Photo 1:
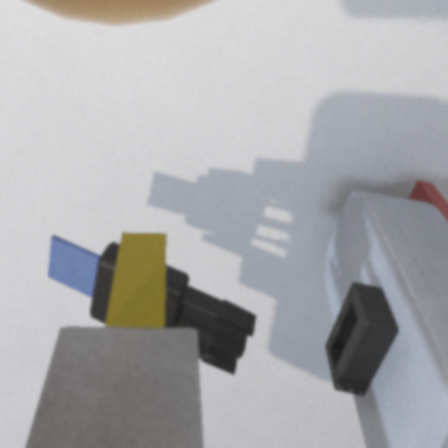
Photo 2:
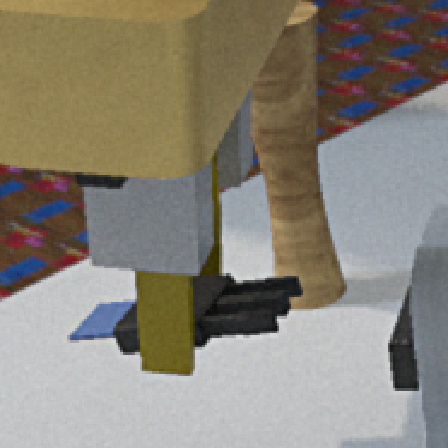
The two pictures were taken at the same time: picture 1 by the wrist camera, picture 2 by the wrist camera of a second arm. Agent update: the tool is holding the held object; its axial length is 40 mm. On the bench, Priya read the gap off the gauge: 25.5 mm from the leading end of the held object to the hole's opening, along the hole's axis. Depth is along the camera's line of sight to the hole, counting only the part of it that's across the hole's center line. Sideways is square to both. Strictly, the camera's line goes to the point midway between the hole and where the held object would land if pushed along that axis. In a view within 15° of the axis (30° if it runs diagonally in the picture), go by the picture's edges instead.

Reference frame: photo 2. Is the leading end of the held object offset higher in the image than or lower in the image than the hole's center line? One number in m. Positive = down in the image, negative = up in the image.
-0.0072
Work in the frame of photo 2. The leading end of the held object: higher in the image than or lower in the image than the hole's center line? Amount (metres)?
higher, 0.0072 m
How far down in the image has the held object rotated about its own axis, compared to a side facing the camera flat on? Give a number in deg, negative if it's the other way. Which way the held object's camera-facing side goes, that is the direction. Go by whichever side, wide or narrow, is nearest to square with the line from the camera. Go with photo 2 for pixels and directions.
29
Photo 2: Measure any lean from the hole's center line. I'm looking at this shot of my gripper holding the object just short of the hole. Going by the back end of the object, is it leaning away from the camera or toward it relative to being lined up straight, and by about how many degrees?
Away from the camera, 10°
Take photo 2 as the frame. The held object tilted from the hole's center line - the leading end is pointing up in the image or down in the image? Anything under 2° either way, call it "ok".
up
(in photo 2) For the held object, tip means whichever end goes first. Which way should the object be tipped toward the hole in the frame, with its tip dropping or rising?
dropping
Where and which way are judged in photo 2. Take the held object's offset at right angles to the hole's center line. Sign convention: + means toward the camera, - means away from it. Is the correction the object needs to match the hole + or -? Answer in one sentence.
The correction is -.
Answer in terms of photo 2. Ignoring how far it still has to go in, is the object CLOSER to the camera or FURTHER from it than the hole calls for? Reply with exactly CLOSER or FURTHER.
CLOSER
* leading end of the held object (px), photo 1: x=245, y=345
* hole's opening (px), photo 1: x=343, y=335
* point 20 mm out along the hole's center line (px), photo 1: x=265, y=318
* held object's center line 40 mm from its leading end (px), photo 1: x=99, y=279
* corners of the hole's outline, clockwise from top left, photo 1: x=351, y=299, x=358, y=319, x=334, y=370, x=329, y=349
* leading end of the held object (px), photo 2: x=287, y=303
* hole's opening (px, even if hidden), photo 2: x=401, y=336
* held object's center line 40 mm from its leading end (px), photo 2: x=138, y=317
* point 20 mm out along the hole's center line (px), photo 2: x=316, y=335
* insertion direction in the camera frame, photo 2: [0.98, 0.00, -0.20]
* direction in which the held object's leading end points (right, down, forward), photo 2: [0.93, -0.10, -0.35]
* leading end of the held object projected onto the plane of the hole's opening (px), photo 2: x=397, y=303
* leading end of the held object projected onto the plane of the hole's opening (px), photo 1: x=352, y=370
